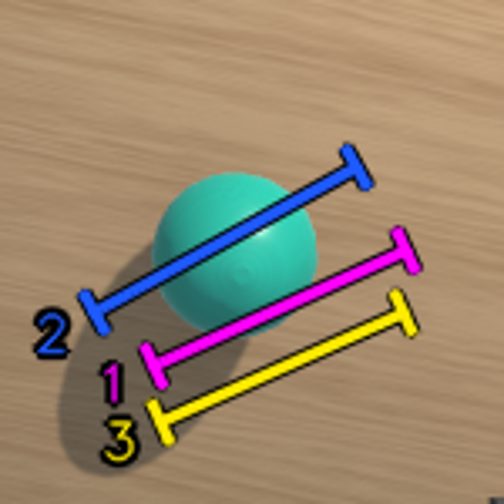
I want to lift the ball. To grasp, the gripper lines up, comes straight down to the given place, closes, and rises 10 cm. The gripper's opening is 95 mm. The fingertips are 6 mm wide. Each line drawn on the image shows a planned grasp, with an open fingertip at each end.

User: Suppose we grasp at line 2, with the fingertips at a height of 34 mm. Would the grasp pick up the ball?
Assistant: Yes.
